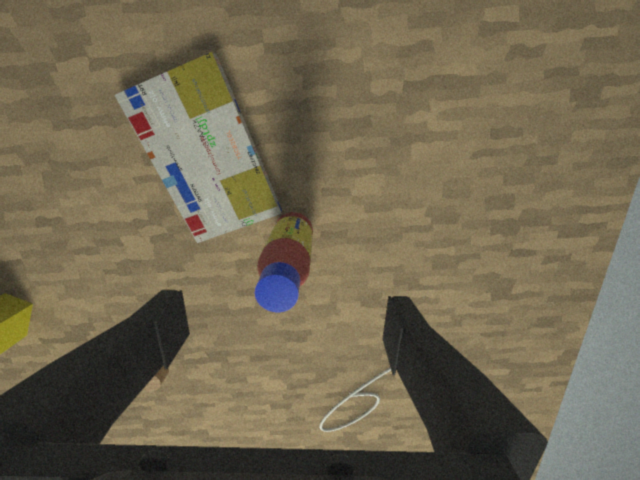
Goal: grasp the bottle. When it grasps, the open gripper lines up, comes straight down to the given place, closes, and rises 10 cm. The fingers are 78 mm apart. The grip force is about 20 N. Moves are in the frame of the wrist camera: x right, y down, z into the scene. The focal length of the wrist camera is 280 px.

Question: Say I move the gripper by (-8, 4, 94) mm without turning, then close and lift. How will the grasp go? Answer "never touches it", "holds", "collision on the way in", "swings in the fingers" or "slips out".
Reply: holds
